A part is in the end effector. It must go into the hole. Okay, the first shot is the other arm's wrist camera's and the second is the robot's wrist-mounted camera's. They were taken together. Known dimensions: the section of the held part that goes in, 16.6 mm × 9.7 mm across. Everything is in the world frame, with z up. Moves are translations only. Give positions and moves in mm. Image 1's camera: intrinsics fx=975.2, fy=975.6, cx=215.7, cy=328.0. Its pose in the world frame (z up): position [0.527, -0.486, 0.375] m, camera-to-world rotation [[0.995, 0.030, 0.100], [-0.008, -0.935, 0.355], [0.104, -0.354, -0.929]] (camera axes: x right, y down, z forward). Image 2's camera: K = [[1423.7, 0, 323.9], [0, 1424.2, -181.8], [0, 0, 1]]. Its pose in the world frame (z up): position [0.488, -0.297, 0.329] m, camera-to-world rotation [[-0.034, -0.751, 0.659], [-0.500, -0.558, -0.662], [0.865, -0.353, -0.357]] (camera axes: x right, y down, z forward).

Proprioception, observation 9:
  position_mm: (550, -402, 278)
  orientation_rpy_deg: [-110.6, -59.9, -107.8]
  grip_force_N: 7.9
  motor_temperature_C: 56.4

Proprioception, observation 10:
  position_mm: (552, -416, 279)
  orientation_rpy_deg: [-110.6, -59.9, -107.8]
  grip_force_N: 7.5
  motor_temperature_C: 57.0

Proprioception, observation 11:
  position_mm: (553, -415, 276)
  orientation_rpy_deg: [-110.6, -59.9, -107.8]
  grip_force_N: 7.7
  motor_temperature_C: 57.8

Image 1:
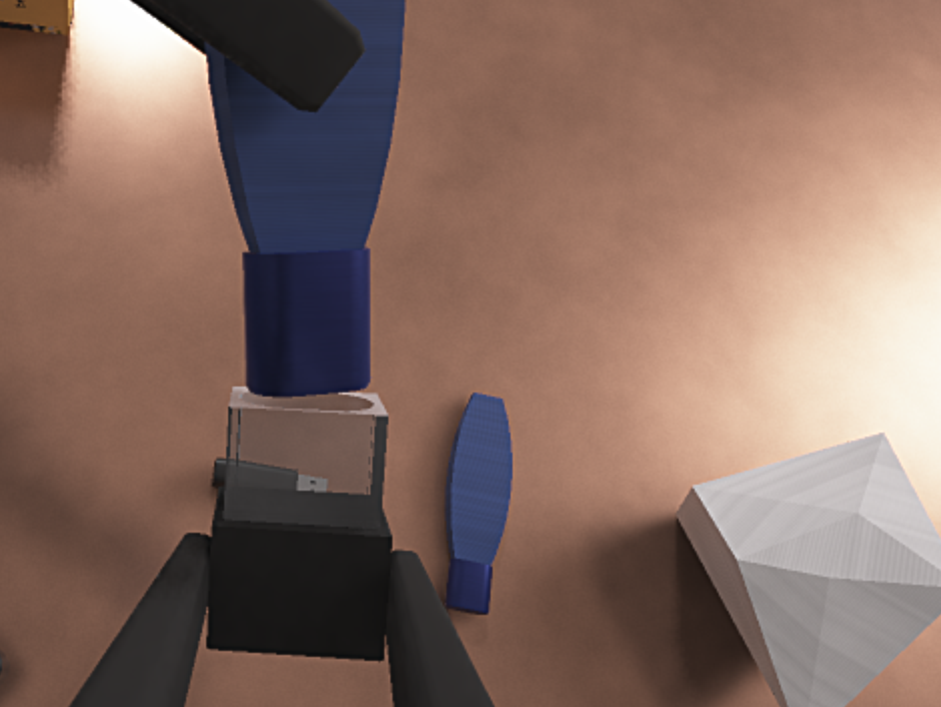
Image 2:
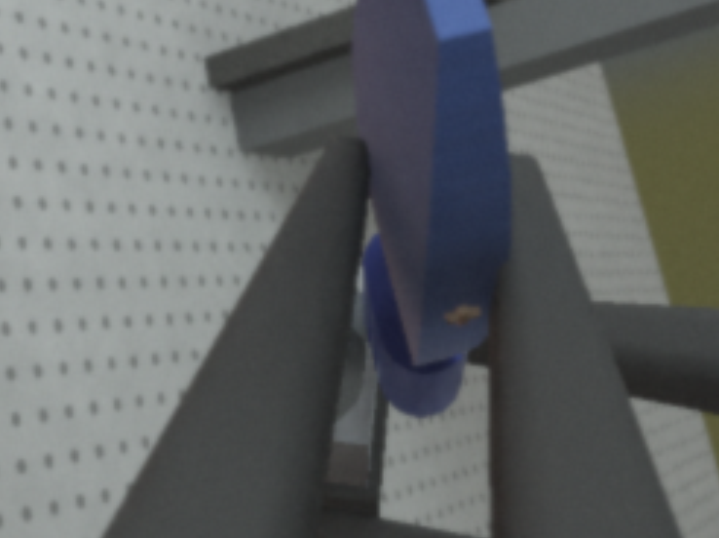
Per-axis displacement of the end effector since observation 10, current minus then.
(1, 1, -3)
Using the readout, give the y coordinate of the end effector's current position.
-415
